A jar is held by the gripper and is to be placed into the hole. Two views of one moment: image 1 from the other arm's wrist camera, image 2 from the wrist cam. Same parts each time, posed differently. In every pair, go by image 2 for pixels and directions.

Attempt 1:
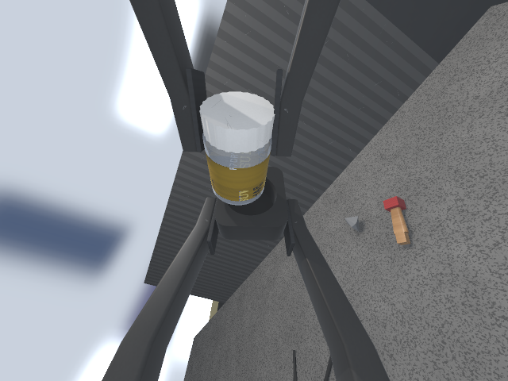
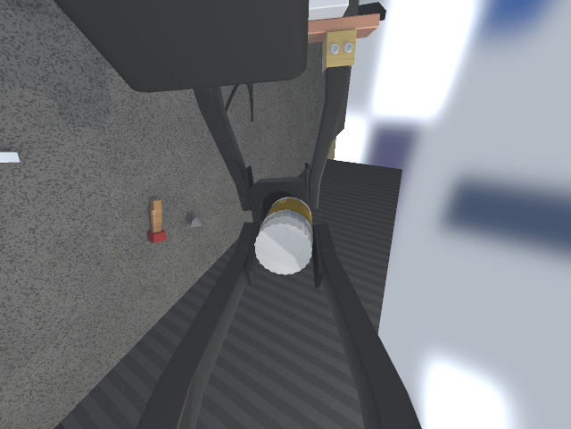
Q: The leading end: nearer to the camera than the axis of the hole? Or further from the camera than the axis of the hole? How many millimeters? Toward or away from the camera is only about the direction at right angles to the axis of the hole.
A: Further, 0.8 mm

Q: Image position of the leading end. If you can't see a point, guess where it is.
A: (290,216)

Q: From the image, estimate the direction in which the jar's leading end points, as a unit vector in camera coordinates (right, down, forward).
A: [0.10, -0.34, 0.93]

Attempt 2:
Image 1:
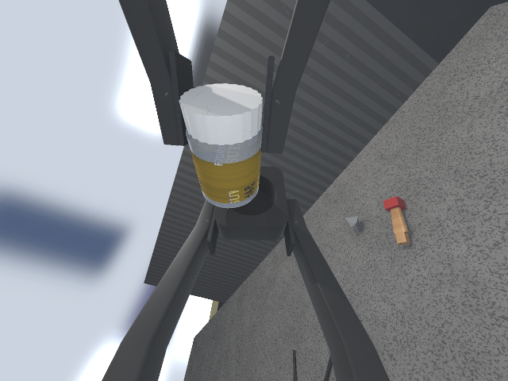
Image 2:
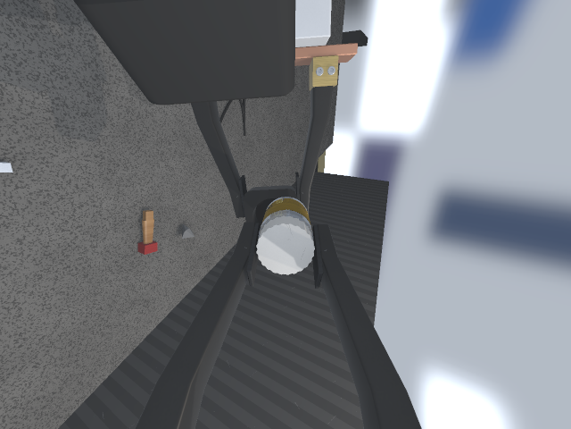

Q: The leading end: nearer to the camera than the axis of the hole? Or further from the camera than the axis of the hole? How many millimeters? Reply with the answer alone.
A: Nearer, 7.0 mm

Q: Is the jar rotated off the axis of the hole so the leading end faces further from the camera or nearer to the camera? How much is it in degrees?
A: Nearer, 4 degrees

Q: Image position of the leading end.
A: (286,216)

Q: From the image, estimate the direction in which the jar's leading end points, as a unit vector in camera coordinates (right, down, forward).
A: [0.02, -0.35, 0.94]
